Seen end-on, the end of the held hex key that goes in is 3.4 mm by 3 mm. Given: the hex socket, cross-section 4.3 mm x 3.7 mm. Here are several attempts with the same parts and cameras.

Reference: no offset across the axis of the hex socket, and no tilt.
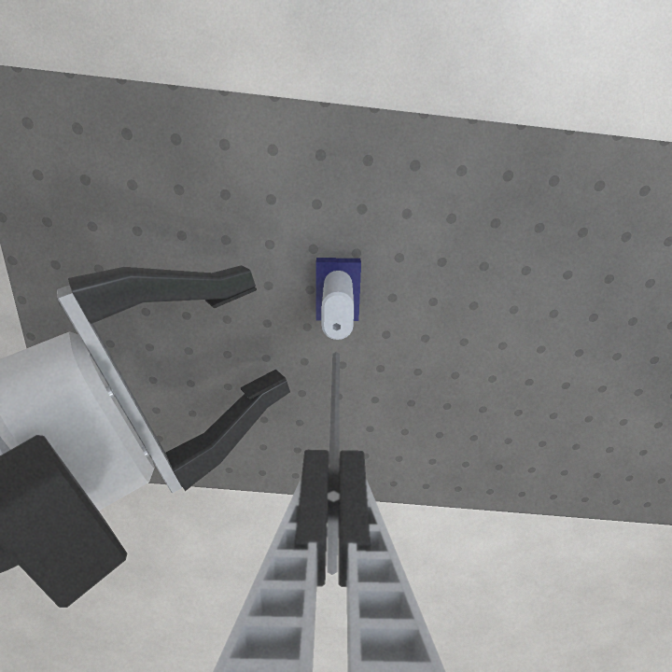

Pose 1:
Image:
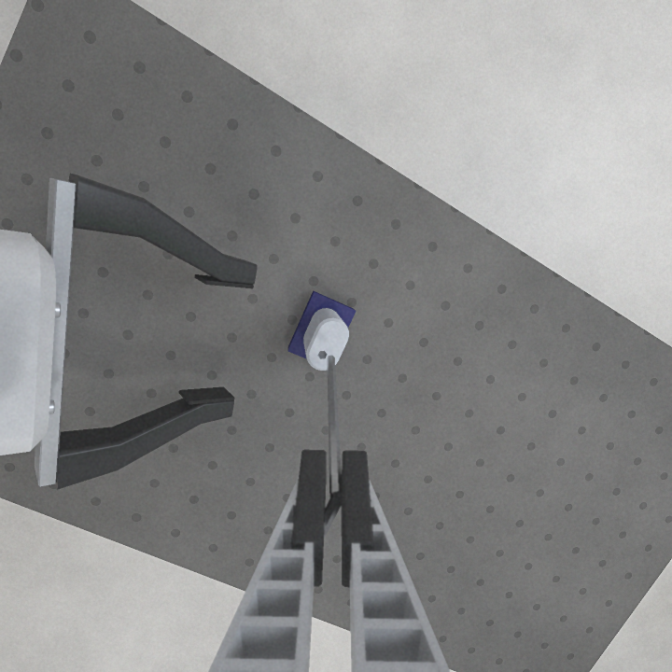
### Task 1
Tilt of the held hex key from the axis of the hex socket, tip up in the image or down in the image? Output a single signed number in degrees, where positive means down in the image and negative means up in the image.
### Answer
-14
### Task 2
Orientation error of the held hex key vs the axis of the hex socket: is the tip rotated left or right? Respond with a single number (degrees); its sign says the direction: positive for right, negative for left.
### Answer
5
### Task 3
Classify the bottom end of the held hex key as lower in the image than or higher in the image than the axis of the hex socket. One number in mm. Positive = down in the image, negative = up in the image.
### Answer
-1

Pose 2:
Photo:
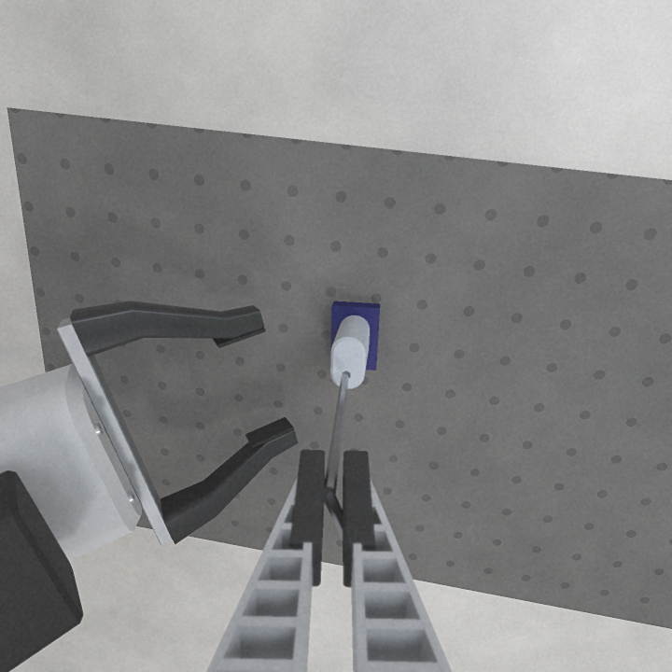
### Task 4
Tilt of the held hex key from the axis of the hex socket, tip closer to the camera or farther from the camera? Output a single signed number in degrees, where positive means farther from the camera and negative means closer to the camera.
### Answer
3
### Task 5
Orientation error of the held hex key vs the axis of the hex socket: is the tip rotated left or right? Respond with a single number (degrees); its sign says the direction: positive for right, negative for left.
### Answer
-3
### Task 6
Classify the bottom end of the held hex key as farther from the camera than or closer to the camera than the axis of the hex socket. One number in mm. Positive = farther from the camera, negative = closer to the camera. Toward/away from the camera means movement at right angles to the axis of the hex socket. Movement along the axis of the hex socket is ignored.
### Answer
-1

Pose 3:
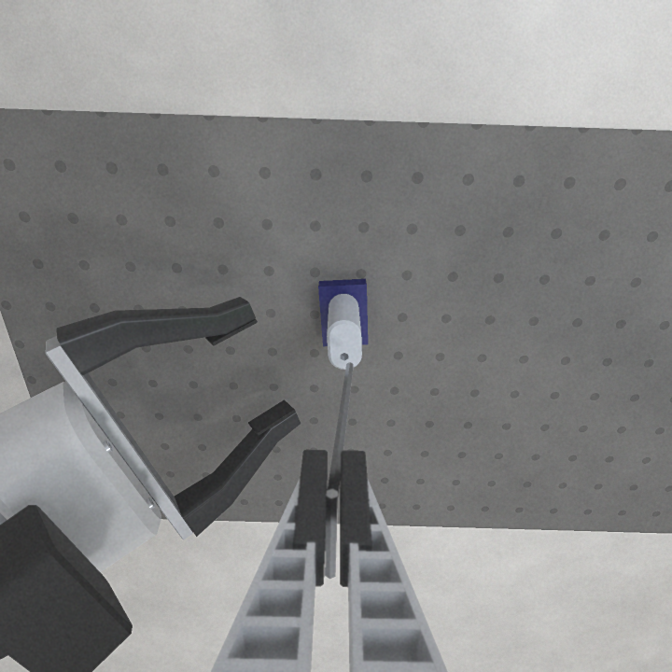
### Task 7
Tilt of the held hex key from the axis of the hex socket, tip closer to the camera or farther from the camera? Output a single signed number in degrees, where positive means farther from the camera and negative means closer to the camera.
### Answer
4
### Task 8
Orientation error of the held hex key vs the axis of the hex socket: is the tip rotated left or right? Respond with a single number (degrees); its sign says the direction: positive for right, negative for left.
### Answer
4
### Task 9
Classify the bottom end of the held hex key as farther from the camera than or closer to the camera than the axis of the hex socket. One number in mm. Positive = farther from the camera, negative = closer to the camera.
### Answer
-2

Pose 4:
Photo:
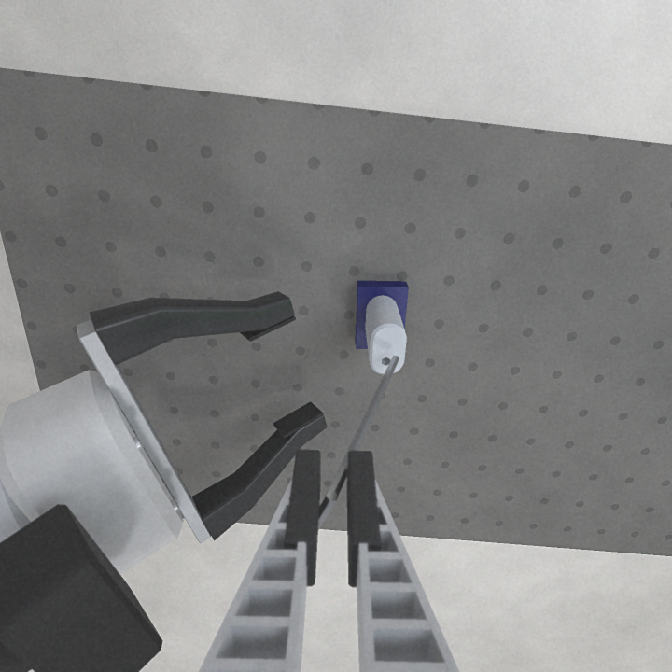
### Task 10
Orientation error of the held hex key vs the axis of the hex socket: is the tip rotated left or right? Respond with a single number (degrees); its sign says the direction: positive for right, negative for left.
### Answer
19
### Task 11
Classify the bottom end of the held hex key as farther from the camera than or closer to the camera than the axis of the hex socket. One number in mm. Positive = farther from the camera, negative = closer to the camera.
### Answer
-4

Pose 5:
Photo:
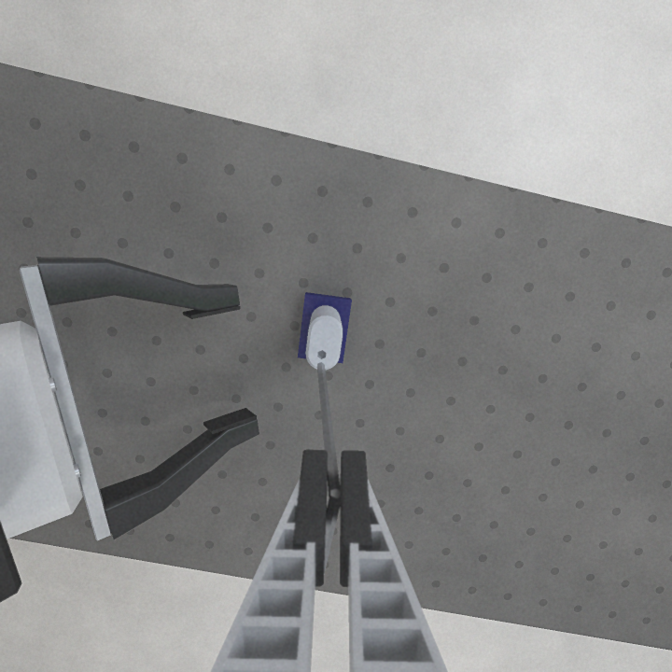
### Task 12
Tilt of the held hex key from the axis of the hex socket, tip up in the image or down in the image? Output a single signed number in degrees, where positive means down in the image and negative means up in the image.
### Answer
-10
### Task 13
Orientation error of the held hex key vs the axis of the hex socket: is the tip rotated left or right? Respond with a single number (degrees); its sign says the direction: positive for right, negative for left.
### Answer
-3
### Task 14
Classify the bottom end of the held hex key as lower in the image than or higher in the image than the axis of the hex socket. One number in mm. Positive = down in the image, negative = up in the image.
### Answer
3

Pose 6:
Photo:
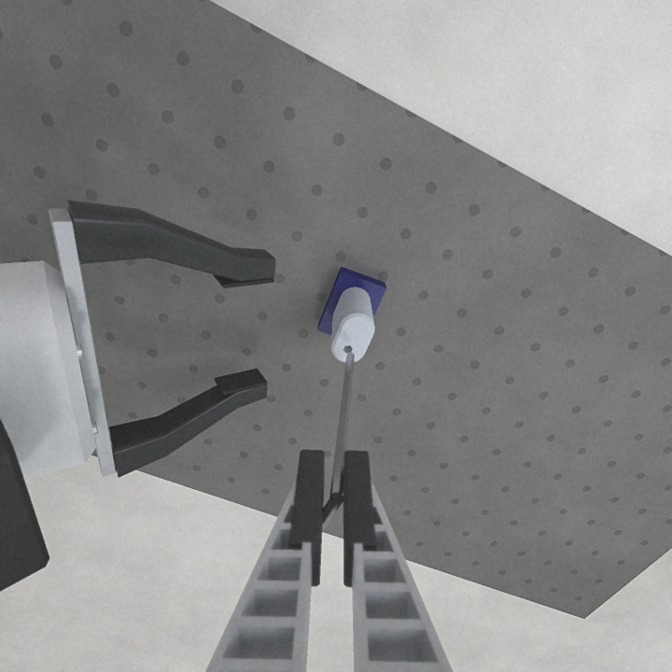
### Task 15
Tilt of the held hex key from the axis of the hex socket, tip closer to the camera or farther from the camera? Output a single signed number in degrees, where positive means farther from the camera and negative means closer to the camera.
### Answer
0
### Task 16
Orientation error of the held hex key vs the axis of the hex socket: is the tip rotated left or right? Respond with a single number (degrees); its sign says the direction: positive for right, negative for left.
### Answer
4
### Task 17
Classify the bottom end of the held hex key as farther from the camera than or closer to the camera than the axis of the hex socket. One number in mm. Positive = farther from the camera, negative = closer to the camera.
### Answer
-1
